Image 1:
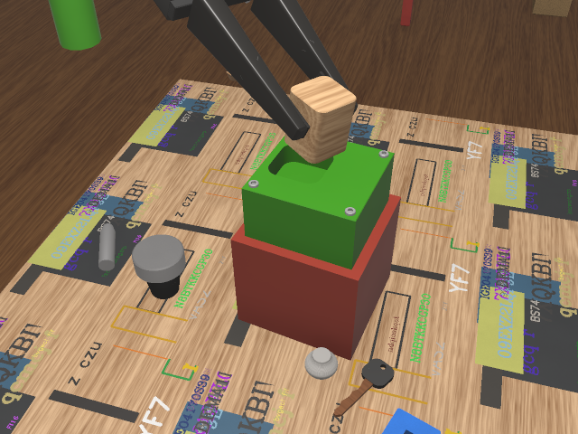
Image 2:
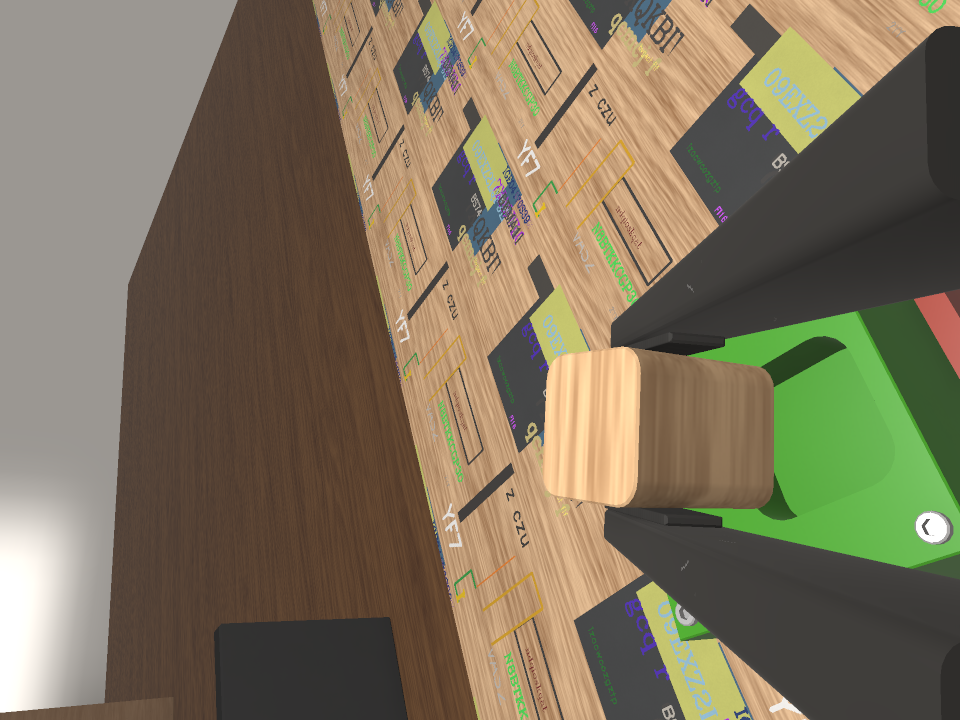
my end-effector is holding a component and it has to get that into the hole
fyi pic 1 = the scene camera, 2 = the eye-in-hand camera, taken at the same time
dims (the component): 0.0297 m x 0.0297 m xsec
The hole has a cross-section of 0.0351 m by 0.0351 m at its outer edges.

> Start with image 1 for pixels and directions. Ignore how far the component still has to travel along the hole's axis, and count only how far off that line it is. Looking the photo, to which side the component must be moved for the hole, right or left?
Left
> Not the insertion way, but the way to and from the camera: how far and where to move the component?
4.0 mm farther from the camera
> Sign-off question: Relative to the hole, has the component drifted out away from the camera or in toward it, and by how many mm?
In toward the camera, 4.0 mm
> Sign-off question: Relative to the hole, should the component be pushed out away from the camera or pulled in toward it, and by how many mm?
Out away from the camera, 4.0 mm
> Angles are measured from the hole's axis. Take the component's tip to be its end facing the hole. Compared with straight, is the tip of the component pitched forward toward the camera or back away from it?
The tip is pitched back away from the camera.
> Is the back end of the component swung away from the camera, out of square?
No
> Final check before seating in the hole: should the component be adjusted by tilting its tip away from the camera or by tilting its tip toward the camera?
It should be adjusted by tilting its tip 3° toward the camera.
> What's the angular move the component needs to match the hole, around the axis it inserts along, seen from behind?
26 degrees counterclockwise
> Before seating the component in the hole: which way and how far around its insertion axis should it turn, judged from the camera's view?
counterclockwise 26°
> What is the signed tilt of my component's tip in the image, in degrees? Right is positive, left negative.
-6°
